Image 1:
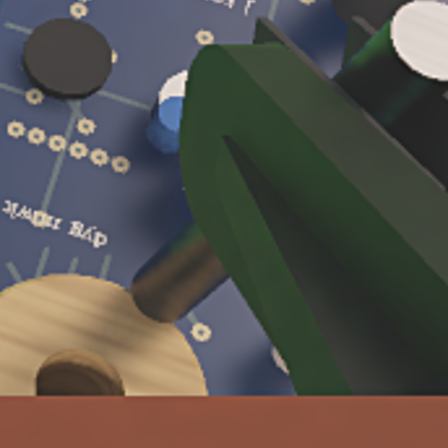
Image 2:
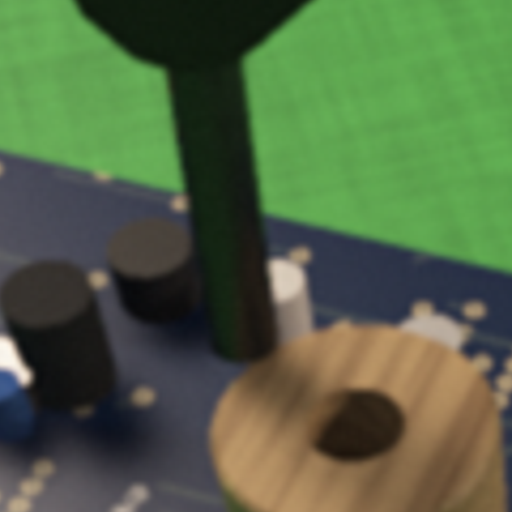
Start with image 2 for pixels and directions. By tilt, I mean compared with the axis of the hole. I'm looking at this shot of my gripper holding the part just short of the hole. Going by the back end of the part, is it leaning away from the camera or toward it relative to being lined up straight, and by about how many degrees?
Away from the camera, 5.5°

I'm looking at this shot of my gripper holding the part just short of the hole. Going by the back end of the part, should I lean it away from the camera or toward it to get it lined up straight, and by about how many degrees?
Toward the camera, 5.5°

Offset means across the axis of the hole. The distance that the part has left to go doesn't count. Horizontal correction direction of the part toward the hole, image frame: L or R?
R

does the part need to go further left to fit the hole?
no

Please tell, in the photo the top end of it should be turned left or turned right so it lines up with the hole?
left

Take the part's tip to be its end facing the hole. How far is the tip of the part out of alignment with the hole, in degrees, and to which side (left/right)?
2.8 degrees, left

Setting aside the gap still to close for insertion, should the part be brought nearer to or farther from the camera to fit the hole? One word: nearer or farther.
nearer
